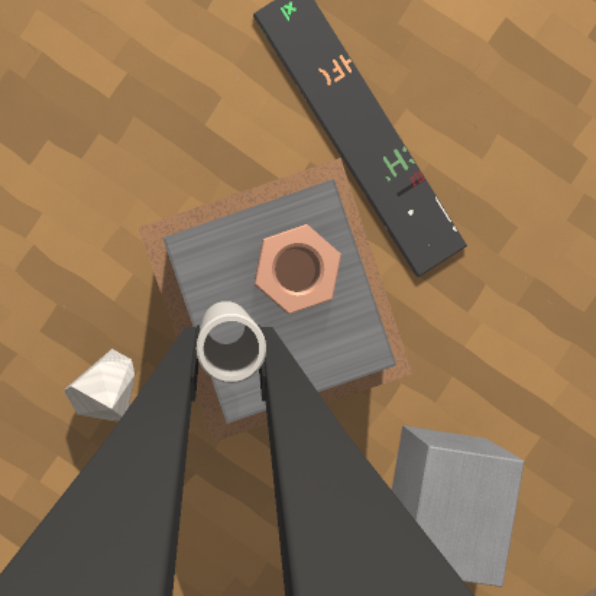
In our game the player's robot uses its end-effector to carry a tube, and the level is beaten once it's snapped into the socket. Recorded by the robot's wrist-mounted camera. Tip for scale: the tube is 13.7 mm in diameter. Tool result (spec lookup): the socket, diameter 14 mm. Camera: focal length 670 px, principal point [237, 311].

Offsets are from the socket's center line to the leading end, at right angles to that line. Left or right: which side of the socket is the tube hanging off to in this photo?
left
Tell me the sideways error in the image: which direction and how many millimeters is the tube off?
Left, 22.0 mm
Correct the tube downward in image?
No
